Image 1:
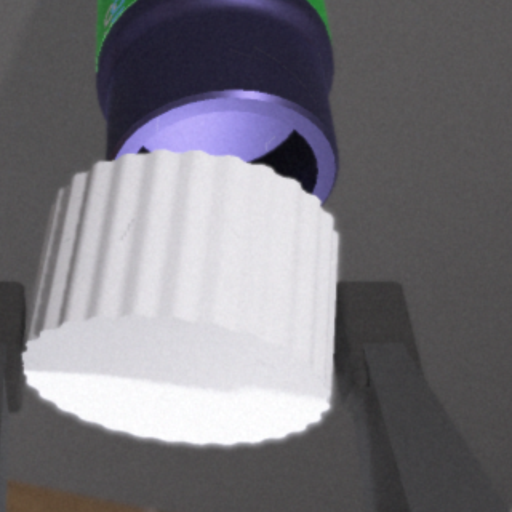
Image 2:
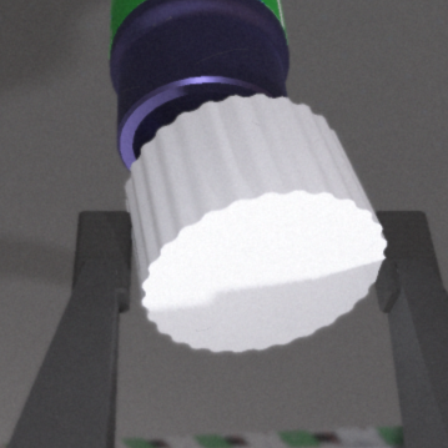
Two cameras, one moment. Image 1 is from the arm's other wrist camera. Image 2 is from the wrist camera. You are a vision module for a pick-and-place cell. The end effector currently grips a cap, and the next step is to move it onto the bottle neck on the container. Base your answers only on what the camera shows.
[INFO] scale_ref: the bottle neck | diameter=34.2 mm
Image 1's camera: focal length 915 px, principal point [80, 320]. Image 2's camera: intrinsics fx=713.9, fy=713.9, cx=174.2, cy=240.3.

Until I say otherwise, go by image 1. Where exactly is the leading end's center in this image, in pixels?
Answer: [190, 238]

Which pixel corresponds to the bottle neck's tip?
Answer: [221, 182]

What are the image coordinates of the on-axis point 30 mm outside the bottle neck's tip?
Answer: [234, 354]

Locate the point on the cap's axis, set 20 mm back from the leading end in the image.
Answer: [173, 366]

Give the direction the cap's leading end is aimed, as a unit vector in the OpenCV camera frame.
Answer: [0.16, -0.88, 0.44]

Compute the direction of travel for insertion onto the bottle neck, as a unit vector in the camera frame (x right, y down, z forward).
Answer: [0.03, -0.83, 0.56]

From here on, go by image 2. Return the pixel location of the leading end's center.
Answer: [234, 184]

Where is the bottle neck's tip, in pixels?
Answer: [204, 145]

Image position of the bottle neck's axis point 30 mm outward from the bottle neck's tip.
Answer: [214, 278]

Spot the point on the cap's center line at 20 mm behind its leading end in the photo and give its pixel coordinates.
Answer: [260, 266]

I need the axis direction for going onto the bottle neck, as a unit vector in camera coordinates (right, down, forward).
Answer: [-0.03, -0.82, 0.57]

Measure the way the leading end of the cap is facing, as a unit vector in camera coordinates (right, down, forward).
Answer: [-0.16, -0.73, 0.66]

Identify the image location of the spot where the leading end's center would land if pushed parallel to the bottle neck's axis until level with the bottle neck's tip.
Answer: [230, 142]

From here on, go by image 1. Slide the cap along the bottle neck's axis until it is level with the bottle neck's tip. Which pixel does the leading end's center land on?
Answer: [187, 184]

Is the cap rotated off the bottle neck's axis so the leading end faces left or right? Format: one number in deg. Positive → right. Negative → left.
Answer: 9

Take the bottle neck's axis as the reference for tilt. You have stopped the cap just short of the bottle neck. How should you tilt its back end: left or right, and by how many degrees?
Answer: Right, 9°

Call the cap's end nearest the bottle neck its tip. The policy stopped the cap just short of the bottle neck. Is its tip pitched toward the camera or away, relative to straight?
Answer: Its tip is pitched toward the camera.

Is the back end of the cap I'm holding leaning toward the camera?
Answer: No.

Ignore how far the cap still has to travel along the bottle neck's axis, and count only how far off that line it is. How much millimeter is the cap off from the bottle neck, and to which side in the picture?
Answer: 4.9 mm to the left

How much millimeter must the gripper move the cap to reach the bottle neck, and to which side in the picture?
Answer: 4.9 mm to the right
